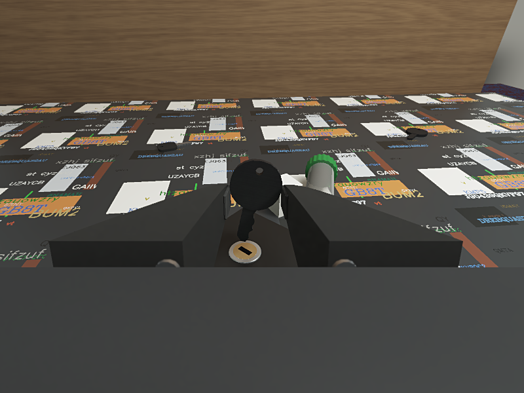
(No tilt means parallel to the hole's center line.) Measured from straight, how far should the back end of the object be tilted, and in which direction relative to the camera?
11°, toward the camera
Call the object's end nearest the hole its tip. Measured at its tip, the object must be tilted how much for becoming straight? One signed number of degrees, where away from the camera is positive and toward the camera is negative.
+11°
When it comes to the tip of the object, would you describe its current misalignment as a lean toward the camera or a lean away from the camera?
Toward
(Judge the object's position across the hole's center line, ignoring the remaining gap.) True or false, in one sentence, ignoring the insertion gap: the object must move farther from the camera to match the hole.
True, it must move farther from the camera.
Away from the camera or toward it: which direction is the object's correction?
Away from the camera.
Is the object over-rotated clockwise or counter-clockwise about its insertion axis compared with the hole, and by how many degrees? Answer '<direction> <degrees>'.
counter-clockwise 39
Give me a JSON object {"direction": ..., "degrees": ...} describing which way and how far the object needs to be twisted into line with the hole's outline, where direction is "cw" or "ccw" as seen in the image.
{"direction": "cw", "degrees": 39}
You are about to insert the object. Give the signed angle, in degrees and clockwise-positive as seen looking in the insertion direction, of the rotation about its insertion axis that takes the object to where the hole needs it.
+39°
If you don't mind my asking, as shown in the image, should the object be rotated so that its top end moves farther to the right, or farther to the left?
Its top end should move 13° farther to the left.
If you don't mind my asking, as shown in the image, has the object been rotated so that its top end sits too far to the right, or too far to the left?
Its top end sits 13° too far to the right.
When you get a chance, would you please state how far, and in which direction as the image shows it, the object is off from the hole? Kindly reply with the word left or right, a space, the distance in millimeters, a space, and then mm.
left 0.9 mm
